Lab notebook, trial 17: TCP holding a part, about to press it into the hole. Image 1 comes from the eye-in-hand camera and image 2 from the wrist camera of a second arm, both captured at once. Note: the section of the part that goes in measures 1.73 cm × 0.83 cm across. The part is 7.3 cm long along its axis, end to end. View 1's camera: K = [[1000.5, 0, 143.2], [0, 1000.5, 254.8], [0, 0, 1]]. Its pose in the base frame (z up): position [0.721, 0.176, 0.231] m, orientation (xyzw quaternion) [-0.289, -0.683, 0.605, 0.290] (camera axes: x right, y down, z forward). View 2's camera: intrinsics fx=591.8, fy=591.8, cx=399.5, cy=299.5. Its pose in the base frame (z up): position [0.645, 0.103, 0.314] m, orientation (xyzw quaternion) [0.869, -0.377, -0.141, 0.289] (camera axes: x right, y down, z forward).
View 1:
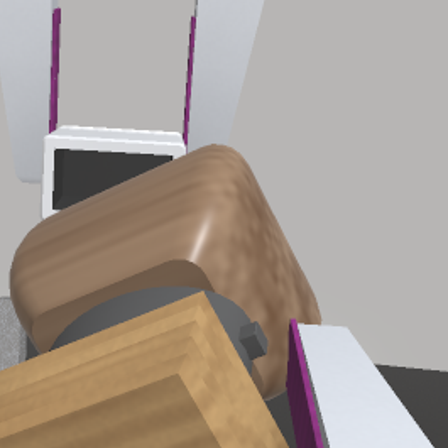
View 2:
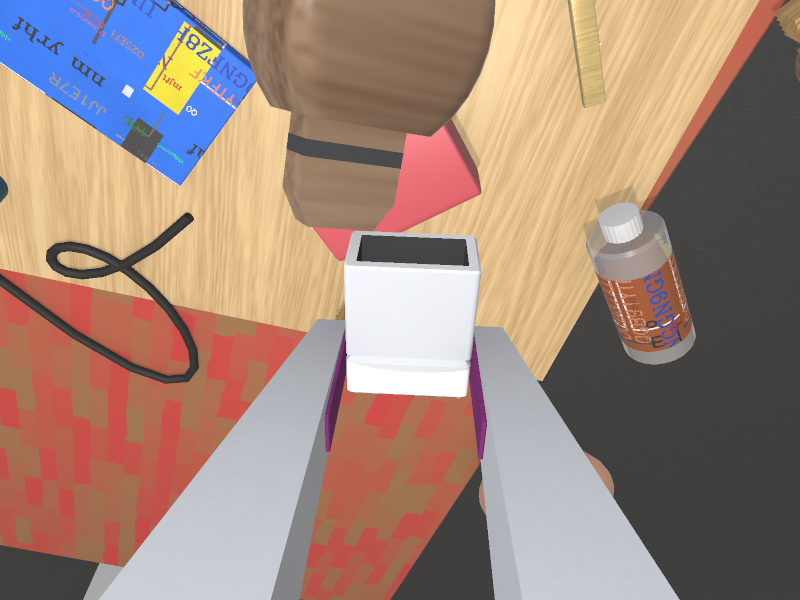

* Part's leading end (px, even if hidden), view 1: (198, 196)
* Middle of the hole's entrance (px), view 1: (112, 182)
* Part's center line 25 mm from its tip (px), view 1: (176, 265)
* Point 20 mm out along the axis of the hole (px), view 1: (105, 198)
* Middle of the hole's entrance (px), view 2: (413, 249)
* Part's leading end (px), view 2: (334, 224)
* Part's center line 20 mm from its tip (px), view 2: (352, 105)
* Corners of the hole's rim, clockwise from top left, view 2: (361, 234), (465, 239), (469, 266), (356, 261)
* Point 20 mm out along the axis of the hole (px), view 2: (418, 136)
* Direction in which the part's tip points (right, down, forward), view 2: [-0.18, 0.94, 0.29]
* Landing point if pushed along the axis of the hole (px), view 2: (335, 243)
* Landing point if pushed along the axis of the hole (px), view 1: (197, 193)
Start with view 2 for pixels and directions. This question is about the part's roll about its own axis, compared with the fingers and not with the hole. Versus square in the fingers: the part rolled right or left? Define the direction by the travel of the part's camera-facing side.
Right
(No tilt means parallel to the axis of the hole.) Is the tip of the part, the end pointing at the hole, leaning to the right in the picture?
No
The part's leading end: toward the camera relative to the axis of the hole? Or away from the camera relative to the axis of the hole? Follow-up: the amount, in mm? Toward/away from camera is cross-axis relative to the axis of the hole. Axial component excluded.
2.0 mm away
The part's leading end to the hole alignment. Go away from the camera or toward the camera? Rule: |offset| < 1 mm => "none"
Toward
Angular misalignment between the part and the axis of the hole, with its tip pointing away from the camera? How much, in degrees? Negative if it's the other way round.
-15
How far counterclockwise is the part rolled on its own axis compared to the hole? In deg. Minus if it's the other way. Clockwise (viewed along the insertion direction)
+30
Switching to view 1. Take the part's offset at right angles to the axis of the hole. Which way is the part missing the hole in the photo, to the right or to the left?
It's missing it to the right.
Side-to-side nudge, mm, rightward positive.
-13.7 mm
